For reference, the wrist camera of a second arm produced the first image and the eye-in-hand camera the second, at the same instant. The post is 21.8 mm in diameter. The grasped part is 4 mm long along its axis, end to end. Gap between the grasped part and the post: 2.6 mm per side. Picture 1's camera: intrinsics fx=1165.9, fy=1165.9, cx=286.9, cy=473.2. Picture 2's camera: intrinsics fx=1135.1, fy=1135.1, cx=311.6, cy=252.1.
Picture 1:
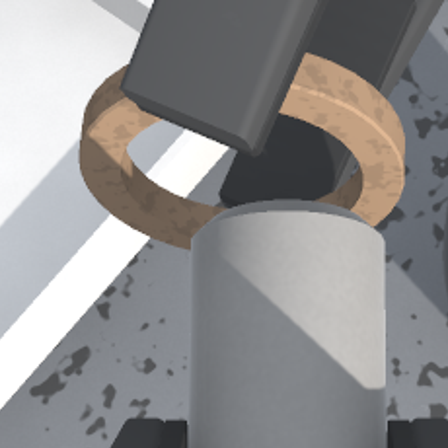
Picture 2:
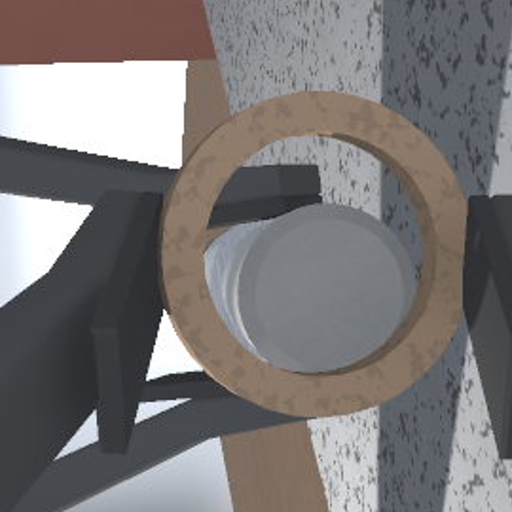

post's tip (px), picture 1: x=287, y=229
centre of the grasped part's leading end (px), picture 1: x=242, y=181
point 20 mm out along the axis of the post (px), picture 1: x=287, y=61
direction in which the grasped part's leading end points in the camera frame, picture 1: [-0.04, 0.95, -0.31]
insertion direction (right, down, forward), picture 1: [0.00, 0.99, -0.14]
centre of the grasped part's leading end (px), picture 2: x=312, y=254
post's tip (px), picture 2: x=330, y=294
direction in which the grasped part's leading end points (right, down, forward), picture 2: [-0.29, 0.00, 0.96]
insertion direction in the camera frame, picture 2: [-0.12, 0.01, 0.99]
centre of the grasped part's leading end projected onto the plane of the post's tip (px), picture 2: x=307, y=254
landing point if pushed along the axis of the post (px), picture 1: x=241, y=223

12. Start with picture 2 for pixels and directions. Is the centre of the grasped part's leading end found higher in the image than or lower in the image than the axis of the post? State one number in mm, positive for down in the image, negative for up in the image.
-5

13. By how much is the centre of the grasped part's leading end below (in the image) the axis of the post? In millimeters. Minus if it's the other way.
-5

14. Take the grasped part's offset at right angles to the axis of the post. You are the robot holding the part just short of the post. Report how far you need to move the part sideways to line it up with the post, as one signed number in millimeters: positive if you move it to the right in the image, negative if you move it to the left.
+3 mm

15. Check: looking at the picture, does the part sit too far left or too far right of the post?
Too far left
